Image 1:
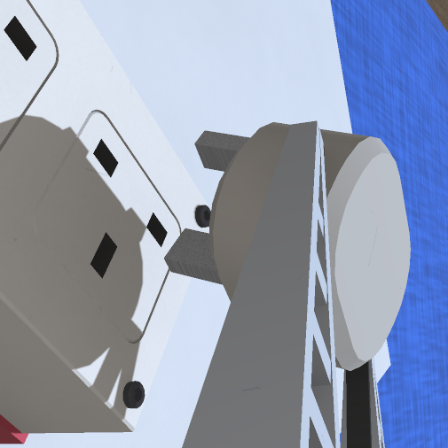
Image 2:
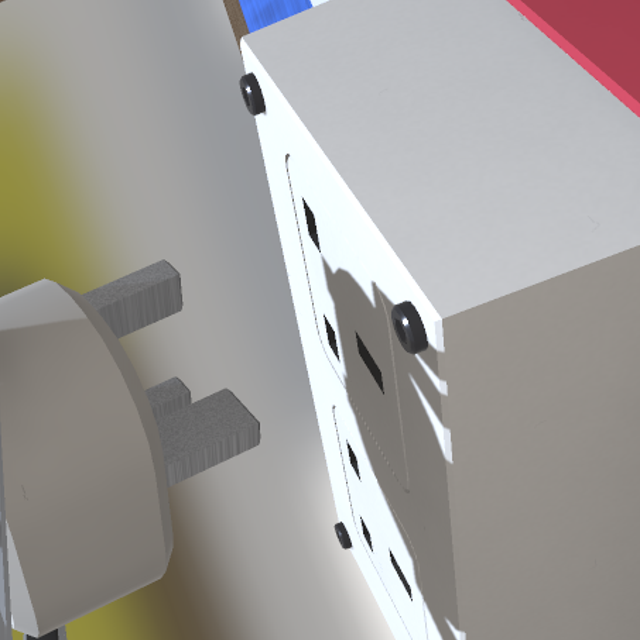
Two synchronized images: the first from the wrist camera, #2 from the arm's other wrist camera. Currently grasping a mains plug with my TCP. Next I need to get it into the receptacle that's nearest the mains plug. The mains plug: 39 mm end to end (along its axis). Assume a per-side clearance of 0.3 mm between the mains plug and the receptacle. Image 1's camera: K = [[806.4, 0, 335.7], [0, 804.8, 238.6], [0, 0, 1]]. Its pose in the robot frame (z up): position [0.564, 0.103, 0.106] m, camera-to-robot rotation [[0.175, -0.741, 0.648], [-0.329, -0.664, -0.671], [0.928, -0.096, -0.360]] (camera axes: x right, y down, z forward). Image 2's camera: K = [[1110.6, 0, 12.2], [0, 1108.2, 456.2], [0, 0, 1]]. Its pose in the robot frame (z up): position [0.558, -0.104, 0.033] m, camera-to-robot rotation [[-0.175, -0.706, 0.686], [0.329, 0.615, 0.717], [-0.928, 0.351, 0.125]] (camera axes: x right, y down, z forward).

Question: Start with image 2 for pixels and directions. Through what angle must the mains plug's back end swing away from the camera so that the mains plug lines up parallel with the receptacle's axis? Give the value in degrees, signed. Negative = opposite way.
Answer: +16

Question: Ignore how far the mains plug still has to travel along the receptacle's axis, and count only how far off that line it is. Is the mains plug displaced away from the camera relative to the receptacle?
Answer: No

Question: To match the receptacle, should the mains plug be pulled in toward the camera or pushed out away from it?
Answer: Pushed out
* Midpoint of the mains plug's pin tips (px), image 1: (195, 221)
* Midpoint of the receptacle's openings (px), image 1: (117, 227)
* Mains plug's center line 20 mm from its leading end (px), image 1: (283, 240)
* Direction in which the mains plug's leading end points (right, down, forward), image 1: [-0.90, -0.19, 0.39]
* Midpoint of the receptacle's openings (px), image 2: (347, 326)
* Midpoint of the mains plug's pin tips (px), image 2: (216, 382)
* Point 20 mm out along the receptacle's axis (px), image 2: (207, 379)
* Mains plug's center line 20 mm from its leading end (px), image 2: (86, 441)
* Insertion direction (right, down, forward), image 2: [0.93, -0.35, -0.12]
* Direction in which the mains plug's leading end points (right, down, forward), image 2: [0.90, -0.41, 0.15]
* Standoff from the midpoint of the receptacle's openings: 19 mm
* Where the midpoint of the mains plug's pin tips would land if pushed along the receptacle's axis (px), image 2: (350, 331)
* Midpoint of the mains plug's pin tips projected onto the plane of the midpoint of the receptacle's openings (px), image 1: (115, 231)

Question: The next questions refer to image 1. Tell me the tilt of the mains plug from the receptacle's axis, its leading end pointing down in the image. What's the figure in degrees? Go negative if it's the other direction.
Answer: -16

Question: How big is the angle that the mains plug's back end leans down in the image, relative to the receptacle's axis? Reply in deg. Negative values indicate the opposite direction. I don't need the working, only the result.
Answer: +16
